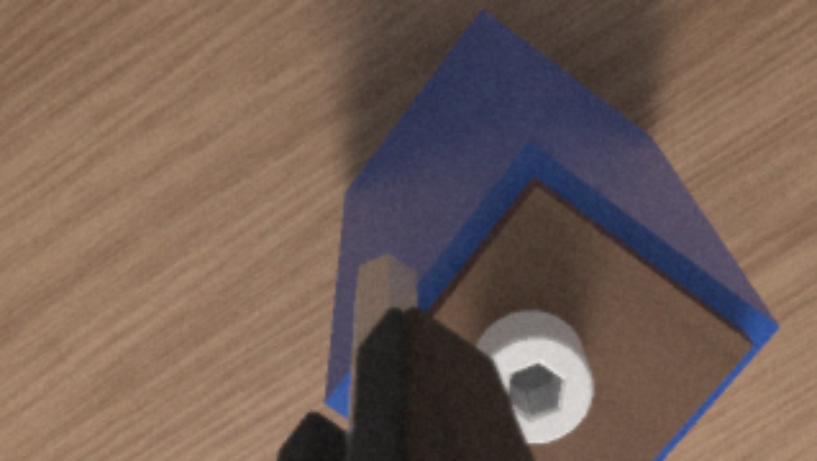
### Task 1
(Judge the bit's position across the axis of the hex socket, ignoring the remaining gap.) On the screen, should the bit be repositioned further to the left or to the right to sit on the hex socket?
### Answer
It should be repositioned further to the right.

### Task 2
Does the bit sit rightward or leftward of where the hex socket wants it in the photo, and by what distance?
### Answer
Leftward, 18 mm

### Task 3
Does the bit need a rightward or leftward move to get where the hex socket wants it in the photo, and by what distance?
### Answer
Rightward, 18 mm

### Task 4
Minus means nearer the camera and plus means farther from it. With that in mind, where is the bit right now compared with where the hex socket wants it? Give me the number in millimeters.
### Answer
-25 mm

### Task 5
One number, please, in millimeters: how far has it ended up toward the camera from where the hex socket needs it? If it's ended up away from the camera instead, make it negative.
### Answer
+25 mm
